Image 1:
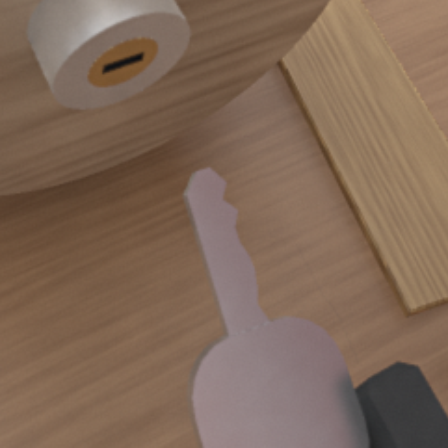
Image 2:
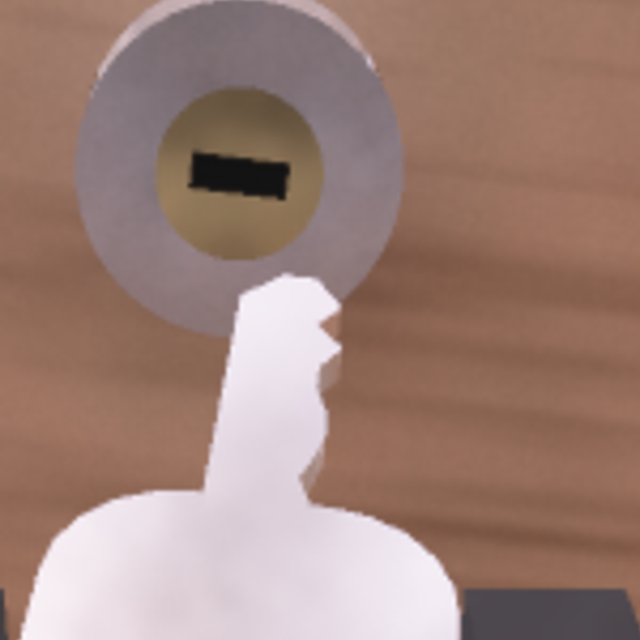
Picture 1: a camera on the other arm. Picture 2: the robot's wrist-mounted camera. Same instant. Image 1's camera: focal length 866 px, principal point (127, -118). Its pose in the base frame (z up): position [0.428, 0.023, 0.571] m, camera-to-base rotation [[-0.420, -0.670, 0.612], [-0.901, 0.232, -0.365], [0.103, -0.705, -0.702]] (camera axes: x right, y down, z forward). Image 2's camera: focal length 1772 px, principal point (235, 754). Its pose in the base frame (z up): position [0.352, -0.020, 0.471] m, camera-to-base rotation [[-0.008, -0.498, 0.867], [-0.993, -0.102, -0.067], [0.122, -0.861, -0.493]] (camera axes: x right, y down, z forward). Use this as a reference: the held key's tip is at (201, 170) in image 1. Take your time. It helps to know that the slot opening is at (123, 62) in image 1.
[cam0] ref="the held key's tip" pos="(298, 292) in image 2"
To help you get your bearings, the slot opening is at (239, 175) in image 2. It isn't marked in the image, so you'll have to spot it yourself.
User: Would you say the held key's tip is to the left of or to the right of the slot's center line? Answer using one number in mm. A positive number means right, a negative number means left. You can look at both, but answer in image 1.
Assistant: 3.1
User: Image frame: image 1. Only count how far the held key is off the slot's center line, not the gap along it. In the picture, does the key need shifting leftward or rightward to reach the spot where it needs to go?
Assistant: It needs shifting leftward.
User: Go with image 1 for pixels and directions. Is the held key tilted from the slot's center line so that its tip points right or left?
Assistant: right
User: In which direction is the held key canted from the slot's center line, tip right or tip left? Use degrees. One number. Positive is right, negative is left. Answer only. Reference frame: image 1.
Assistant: 12
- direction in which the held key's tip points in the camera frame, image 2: [0.12, -0.76, 0.64]
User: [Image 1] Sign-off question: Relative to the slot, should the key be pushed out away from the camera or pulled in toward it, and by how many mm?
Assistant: In toward the camera, 4.5 mm
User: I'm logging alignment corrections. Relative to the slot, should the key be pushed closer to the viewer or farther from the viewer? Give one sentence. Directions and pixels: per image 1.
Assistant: It should be pushed closer to the viewer.
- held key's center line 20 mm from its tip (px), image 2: (269, 476)
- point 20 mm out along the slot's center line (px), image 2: (241, 235)
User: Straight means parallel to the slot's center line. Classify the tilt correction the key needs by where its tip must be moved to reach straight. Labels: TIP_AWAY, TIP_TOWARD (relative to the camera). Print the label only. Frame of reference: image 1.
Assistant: TIP_AWAY
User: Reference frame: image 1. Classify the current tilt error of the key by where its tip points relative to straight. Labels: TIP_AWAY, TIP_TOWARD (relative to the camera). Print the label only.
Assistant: TIP_TOWARD
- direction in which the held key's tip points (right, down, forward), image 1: [-0.28, -0.89, 0.35]
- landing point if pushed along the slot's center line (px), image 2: (288, 220)
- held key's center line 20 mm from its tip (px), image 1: (240, 298)
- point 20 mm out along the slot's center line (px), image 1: (174, 160)
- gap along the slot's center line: 21.9 mm
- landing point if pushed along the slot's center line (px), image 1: (143, 64)
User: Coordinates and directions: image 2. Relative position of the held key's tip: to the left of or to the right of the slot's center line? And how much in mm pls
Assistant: right, 4.1 mm
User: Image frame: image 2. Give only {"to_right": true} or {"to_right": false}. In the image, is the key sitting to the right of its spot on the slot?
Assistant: {"to_right": true}
